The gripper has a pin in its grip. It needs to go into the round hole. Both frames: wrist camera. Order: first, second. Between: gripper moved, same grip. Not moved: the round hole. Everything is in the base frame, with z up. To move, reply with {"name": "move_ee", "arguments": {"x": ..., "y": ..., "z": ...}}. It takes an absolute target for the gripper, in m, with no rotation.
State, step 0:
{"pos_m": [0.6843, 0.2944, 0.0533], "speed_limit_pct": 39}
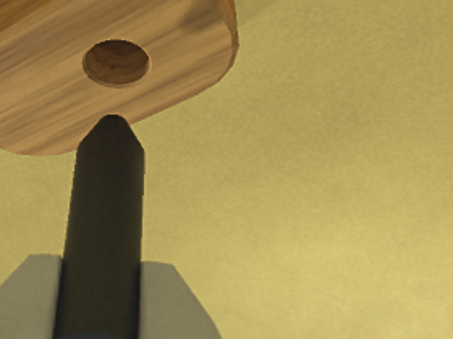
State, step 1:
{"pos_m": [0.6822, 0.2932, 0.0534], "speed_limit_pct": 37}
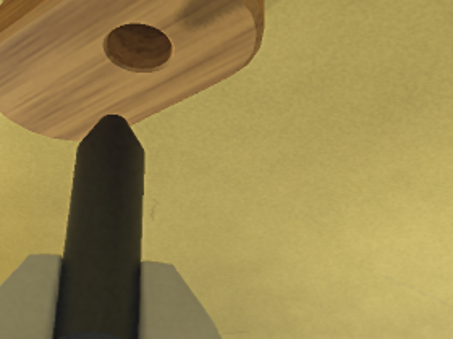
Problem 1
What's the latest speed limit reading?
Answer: 37%
